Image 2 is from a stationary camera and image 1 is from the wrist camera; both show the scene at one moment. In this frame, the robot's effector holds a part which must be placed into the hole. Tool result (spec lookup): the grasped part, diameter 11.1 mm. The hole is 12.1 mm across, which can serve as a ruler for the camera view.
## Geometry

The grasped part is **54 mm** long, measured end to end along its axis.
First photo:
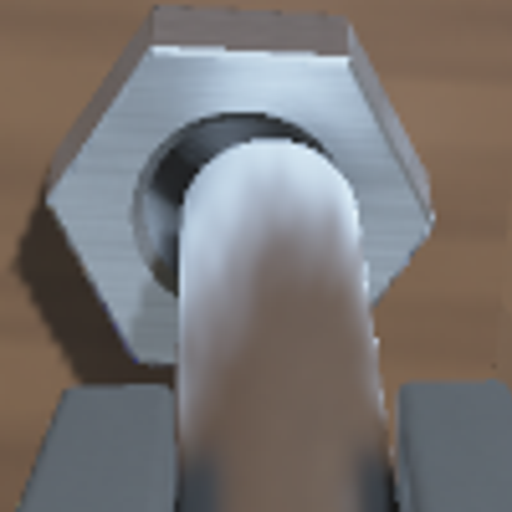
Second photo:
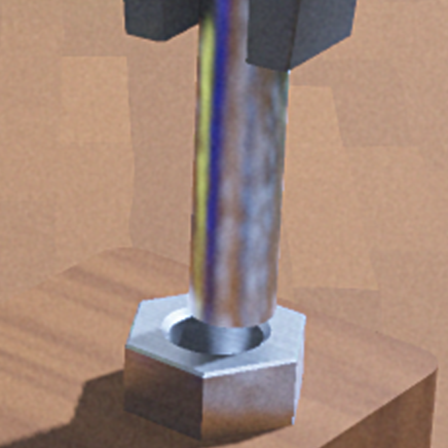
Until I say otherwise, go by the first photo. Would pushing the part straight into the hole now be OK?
Not yet. Shift the part 2 mm to the left and 1 mm away from the viewer. Then slide it straight in.
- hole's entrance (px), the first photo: [240, 215]
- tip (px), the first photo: [269, 223]
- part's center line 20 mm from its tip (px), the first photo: [276, 352]
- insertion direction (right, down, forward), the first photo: [0.00, -0.30, 0.95]
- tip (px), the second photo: [231, 307]
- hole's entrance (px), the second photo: [216, 328]
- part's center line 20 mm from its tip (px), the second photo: [238, 162]
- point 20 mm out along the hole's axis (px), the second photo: [221, 184]
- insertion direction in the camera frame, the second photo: [0.03, 0.87, 0.49]
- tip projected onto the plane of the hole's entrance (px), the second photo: [230, 330]
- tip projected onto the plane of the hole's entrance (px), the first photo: [268, 204]

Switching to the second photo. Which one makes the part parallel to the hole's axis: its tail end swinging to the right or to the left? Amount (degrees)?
0°
